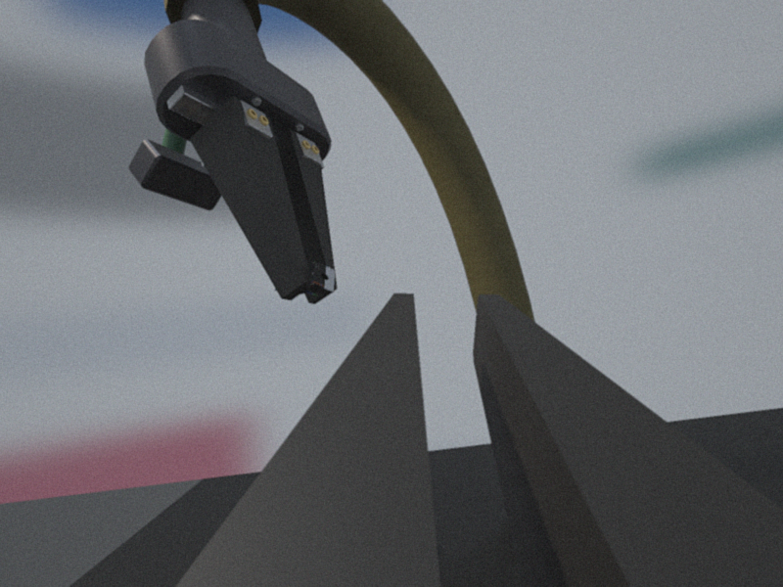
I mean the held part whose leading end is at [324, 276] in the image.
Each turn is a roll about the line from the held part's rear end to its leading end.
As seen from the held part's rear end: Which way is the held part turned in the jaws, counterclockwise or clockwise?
counterclockwise

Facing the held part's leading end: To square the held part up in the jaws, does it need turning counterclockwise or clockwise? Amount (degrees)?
counterclockwise, 12 deg

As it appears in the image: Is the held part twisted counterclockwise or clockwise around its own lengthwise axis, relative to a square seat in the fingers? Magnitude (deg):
clockwise, 12 deg

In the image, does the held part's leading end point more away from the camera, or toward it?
toward

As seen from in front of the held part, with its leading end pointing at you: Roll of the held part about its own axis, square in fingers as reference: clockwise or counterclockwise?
clockwise
